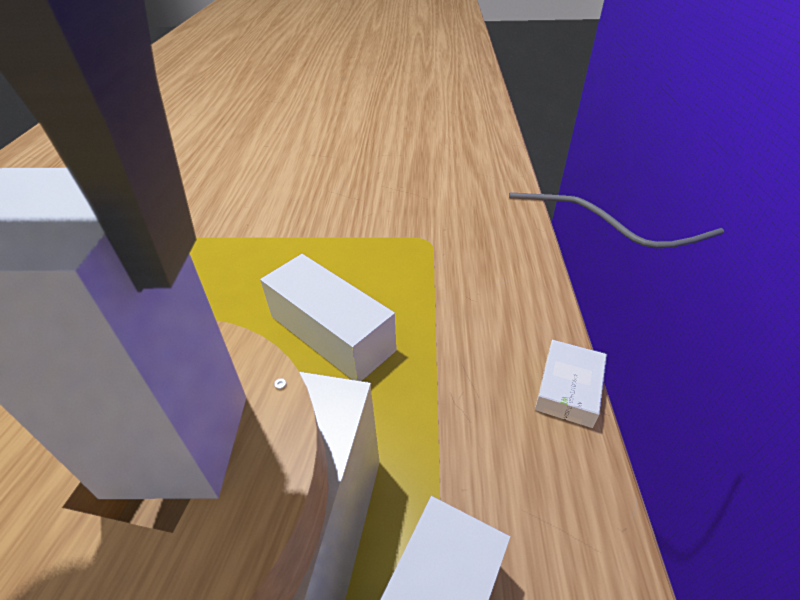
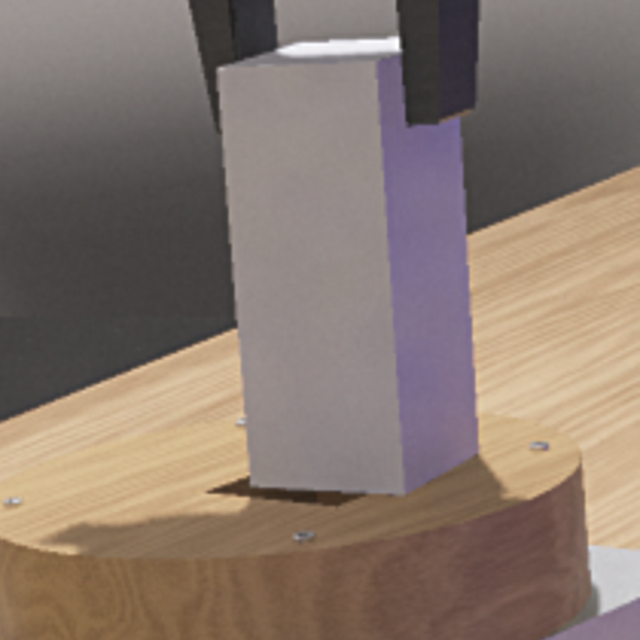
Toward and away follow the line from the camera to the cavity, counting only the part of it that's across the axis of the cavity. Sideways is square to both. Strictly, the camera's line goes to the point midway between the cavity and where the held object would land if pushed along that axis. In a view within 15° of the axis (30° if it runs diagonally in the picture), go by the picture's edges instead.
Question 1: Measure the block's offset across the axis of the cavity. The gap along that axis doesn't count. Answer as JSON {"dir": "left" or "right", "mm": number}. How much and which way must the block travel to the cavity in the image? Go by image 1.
{"dir": "left", "mm": 8.4}
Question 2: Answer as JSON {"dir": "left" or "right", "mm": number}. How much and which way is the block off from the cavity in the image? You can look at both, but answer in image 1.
{"dir": "right", "mm": 8.4}
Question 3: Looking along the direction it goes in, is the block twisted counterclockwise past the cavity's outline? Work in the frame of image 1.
Yes.
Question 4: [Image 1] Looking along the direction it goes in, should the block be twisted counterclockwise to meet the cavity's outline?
No.
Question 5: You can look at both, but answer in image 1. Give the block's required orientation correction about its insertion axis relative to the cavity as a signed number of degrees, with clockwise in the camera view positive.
12°
